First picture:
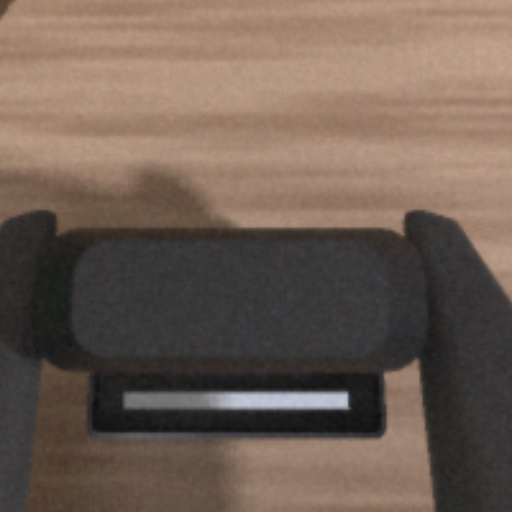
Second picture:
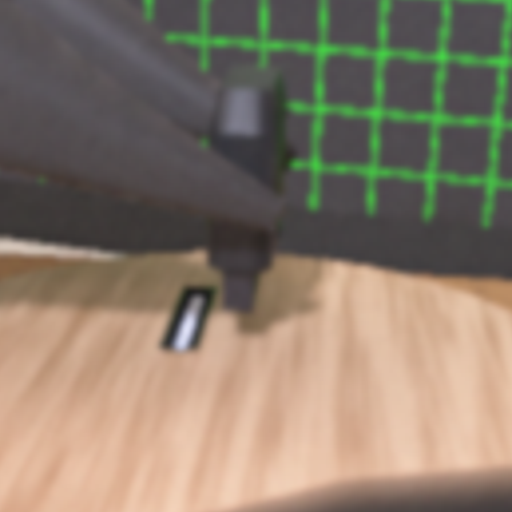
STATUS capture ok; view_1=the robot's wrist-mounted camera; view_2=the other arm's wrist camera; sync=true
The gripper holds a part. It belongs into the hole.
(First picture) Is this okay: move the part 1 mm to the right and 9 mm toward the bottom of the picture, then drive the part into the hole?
Yes. It's already straight, so go ahead.
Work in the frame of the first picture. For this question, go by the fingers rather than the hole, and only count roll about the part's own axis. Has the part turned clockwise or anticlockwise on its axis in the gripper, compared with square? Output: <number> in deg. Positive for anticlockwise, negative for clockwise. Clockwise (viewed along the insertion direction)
0
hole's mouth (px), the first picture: (236, 401)
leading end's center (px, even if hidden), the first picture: (230, 300)
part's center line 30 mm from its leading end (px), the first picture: (230, 298)
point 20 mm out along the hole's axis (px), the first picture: (237, 415)
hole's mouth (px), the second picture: (190, 315)
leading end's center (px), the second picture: (245, 282)
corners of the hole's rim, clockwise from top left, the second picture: (186, 285), (215, 287), (195, 350), (160, 348)
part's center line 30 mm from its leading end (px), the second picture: (251, 108)
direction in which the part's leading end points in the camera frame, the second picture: [-0.05, 0.94, 0.33]
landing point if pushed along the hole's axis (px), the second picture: (244, 317)
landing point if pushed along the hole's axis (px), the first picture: (230, 301)
